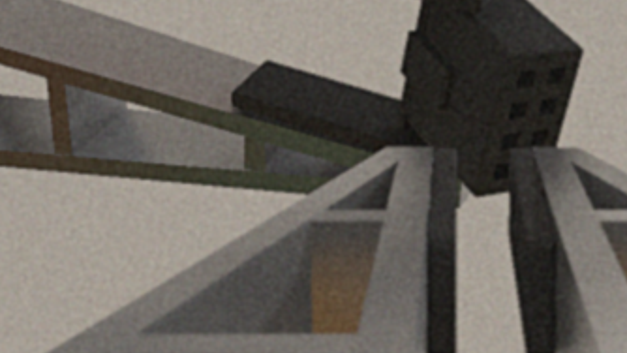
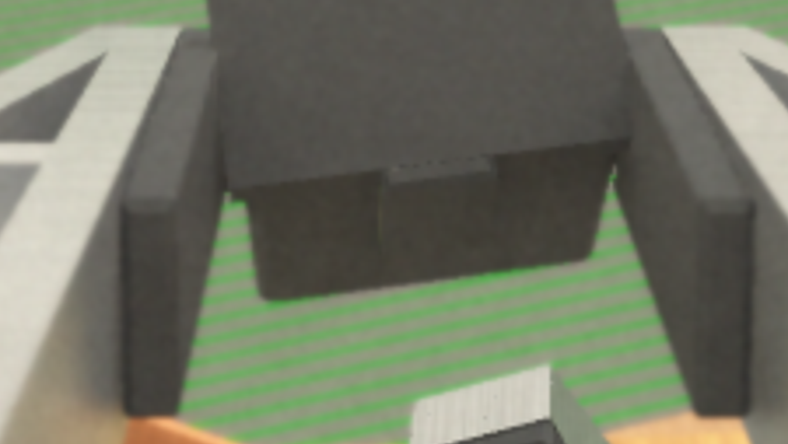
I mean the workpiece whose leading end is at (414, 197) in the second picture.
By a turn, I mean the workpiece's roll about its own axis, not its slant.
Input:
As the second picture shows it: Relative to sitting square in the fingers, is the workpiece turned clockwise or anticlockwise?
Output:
Anticlockwise
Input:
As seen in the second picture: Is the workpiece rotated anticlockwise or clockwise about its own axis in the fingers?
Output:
Anticlockwise
